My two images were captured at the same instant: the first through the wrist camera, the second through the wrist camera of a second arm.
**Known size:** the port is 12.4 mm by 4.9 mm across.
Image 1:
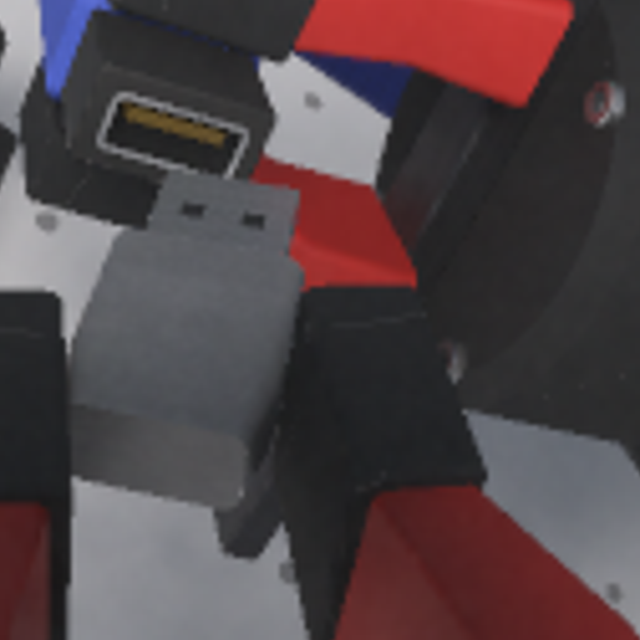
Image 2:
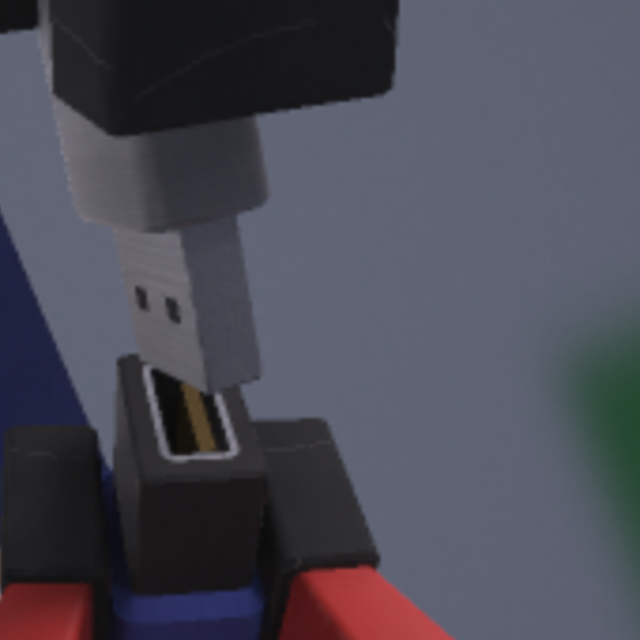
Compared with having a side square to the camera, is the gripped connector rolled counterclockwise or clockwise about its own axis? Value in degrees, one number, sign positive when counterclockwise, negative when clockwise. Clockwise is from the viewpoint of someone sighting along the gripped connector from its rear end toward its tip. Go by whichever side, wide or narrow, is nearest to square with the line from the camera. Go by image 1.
+9
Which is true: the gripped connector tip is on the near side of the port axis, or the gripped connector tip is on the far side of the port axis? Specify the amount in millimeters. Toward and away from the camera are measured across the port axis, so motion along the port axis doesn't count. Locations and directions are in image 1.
far side, 3 mm
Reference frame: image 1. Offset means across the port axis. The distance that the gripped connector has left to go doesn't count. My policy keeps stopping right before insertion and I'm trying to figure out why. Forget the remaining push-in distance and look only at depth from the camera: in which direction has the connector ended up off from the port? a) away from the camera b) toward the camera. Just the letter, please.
a
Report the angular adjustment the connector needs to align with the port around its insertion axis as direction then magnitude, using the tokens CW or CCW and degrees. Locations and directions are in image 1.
CW 18
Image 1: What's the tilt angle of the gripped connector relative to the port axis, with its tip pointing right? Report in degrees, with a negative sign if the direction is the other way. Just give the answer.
+20
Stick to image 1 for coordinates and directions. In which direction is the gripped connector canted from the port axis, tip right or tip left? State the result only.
right
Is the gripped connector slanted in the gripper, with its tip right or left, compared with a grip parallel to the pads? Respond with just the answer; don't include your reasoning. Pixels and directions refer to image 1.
right
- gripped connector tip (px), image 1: [232, 197]
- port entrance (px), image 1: [173, 138]
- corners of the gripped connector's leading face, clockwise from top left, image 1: [168, 166], [301, 188], [295, 229], [165, 206]
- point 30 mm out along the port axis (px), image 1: [223, 339]
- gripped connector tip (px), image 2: [197, 369]
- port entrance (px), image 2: [188, 408]
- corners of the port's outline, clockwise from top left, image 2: [148, 367], [203, 365], [232, 452], [169, 456]
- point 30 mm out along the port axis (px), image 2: [213, 49]
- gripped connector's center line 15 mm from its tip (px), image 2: [160, 170]
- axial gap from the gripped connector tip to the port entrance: 7 mm
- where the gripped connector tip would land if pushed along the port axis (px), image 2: [191, 445]
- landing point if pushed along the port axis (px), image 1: [219, 157]
